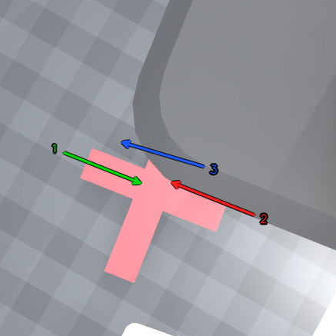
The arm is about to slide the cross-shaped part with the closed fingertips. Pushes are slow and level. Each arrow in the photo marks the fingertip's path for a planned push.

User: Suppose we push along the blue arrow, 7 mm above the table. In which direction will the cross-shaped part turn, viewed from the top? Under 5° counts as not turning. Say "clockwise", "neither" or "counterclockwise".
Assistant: counterclockwise
